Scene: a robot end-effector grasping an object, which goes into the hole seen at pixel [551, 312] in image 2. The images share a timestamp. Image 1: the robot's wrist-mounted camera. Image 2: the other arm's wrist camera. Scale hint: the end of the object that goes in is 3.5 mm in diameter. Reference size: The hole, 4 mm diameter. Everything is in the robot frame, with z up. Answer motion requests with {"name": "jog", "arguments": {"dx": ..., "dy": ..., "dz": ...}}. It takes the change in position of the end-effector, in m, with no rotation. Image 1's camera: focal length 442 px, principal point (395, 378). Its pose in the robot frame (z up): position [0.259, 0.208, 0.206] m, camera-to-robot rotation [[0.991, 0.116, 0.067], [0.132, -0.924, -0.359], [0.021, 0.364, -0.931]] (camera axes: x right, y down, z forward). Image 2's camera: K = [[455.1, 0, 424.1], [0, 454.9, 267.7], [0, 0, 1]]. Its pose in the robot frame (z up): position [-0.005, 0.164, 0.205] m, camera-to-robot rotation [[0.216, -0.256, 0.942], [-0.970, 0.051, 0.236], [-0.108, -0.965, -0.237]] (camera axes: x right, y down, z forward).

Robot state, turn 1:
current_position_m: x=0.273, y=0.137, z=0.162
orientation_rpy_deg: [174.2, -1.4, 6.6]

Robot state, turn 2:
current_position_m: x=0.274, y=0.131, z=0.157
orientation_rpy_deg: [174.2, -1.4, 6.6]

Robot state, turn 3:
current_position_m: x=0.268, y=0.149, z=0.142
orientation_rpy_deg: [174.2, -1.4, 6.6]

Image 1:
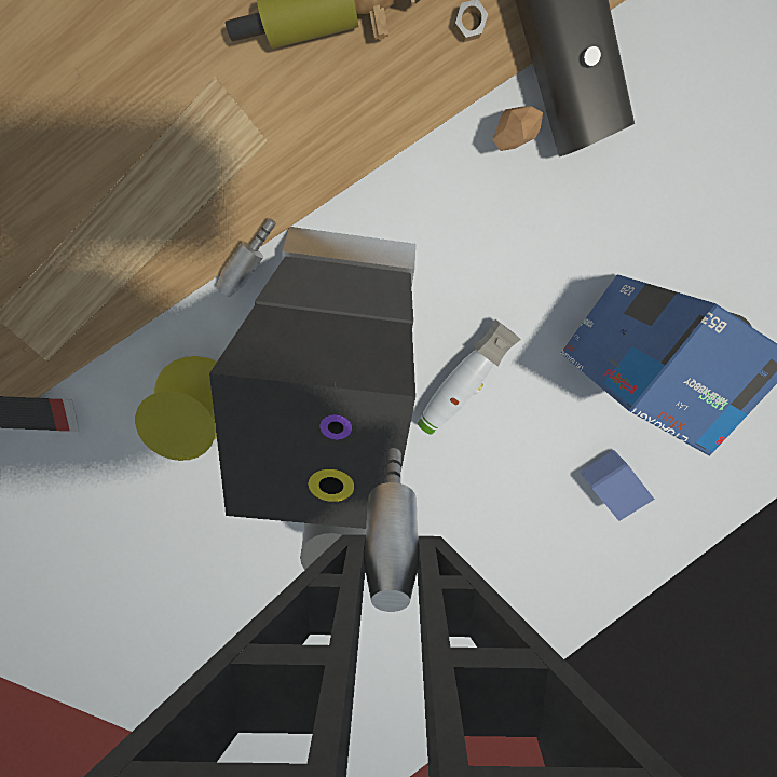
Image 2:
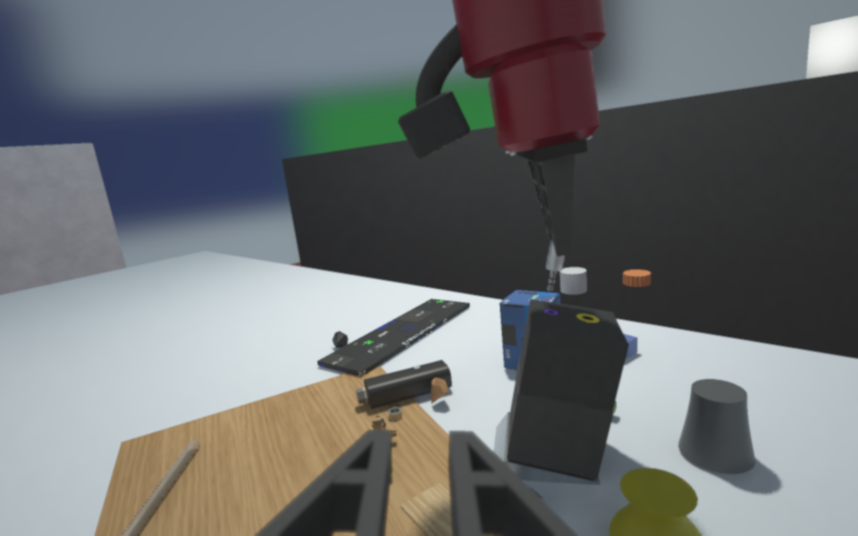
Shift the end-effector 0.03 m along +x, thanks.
{"name": "jog", "arguments": {"dx": 0.030, "dy": 0.000, "dz": 0.000}}
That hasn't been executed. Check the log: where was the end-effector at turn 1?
x=0.273, y=0.137, z=0.162
